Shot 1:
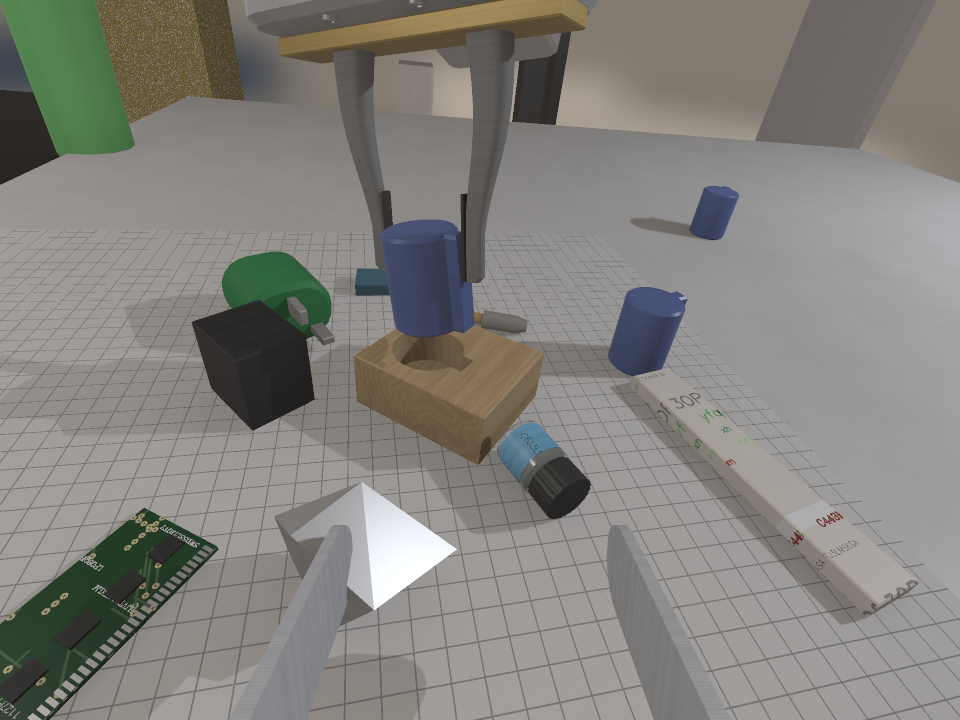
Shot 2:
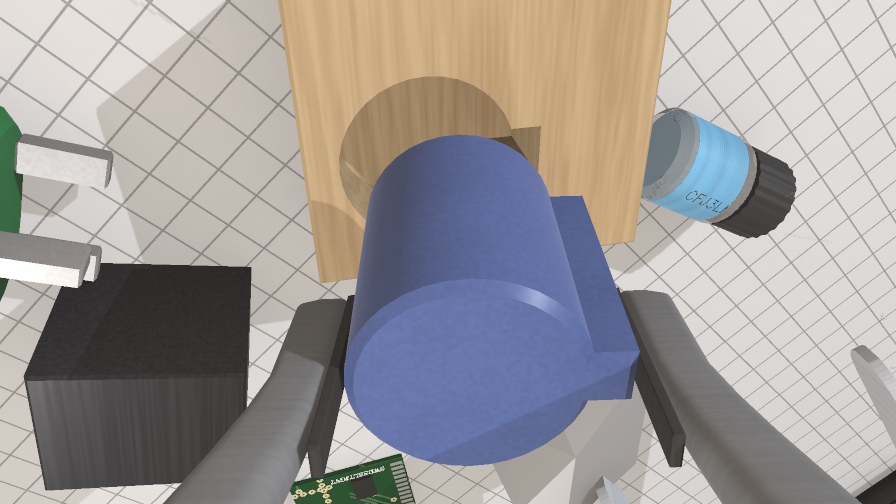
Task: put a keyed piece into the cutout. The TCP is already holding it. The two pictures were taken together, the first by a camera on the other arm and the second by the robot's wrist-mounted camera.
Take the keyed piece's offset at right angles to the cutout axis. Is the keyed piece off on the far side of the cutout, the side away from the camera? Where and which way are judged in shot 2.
Yes
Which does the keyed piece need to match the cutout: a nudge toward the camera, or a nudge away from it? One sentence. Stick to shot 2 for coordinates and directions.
It needs a nudge toward the camera.
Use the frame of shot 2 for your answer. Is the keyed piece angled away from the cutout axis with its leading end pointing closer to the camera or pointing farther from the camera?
Farther
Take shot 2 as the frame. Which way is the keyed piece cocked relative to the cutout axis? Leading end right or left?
Right
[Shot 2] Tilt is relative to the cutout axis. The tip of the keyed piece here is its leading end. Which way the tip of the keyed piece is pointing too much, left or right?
It points too much to the right.
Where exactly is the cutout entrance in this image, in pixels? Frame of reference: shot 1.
(428, 348)
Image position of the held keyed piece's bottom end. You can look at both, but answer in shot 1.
(430, 322)
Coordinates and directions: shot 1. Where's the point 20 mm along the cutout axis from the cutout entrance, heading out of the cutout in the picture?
(429, 310)
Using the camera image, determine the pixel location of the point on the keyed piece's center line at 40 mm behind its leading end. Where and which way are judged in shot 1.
(418, 229)
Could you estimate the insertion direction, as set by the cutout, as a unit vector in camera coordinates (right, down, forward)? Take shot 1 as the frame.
[-0.09, 0.80, 0.59]
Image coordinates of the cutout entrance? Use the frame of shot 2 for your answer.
(429, 162)
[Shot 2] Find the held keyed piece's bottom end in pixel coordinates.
(459, 215)
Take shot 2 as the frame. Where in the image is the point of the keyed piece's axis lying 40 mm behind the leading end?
(471, 387)
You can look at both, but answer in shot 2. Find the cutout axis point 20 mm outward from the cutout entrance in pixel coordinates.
(451, 217)
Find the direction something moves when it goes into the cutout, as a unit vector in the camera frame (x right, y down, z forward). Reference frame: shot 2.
[-0.22, -0.54, 0.81]
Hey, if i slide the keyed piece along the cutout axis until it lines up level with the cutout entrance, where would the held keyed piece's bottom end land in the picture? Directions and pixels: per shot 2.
(440, 172)
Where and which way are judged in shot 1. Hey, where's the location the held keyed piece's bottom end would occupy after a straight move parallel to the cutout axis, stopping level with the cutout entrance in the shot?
(429, 352)
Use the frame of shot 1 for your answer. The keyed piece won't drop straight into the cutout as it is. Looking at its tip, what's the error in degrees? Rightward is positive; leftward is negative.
+8°
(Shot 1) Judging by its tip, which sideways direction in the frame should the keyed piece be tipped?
Left
